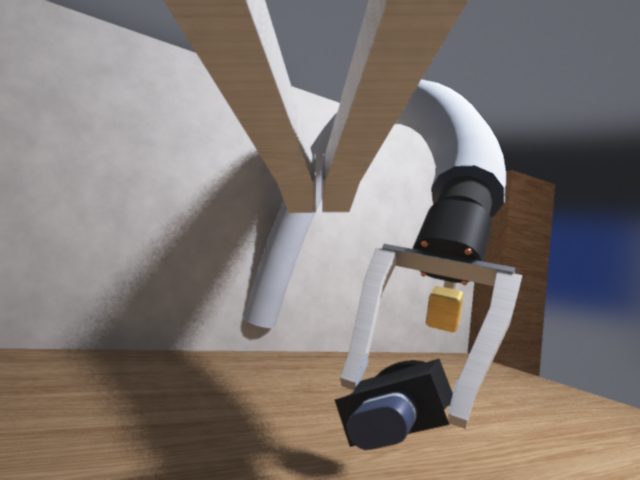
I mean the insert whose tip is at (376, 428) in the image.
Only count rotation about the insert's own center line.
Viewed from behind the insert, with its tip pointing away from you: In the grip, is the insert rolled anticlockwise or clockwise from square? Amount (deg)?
clockwise, 32 degrees
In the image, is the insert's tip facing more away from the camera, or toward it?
toward
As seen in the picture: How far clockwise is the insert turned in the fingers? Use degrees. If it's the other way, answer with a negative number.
-32
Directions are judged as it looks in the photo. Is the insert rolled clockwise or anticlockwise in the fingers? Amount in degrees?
anticlockwise, 32 degrees
